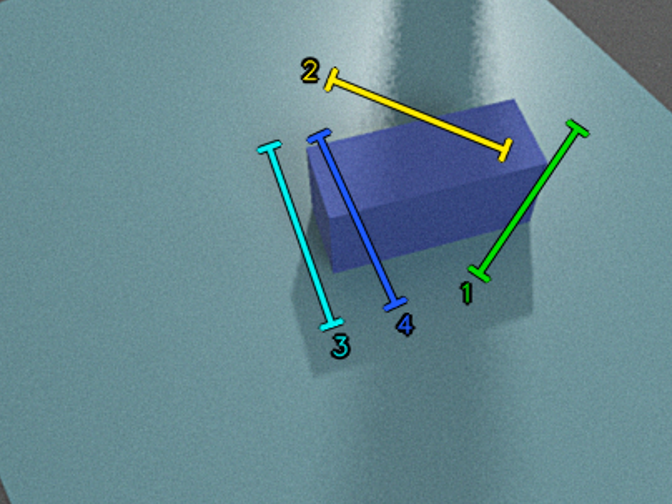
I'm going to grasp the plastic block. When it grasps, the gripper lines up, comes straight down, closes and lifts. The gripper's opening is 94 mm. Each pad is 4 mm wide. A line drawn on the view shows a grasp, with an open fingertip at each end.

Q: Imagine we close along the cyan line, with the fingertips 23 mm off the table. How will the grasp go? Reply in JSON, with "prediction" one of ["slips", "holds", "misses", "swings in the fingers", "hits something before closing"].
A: {"prediction": "misses"}
